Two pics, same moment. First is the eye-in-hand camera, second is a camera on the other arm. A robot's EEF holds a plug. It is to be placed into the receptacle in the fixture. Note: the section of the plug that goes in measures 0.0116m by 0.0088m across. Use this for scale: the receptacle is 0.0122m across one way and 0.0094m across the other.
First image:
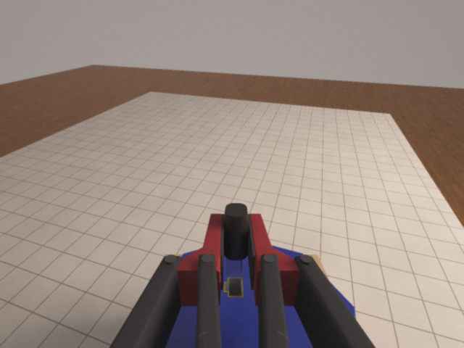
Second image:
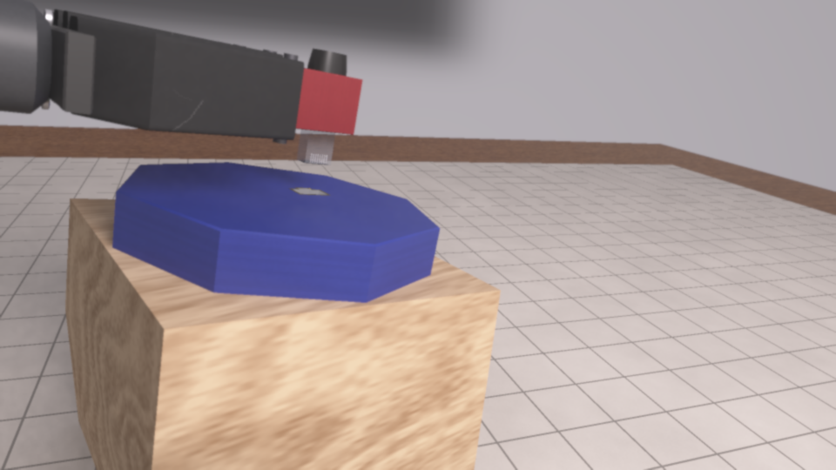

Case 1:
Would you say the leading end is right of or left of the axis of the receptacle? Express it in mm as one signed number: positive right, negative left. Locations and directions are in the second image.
0
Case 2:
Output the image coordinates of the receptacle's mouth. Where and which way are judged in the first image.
(235, 286)
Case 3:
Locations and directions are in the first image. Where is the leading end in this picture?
(235, 272)
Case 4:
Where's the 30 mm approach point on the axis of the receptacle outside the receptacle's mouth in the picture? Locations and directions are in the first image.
(235, 247)
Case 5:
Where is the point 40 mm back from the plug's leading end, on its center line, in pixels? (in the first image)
(236, 213)
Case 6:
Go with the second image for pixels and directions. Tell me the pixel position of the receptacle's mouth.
(310, 192)
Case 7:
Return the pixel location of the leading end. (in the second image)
(313, 162)
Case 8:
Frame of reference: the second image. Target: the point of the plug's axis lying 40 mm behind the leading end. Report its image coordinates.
(328, 59)
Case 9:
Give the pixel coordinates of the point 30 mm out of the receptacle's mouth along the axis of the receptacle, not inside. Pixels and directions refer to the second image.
(321, 117)
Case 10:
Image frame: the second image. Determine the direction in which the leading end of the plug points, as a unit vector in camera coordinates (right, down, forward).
[-0.19, 0.95, 0.24]
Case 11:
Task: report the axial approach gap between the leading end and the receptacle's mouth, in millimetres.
12 mm
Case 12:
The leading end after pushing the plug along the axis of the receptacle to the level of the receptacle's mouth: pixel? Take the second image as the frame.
(309, 192)
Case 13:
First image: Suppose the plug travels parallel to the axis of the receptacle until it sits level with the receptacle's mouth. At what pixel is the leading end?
(235, 287)
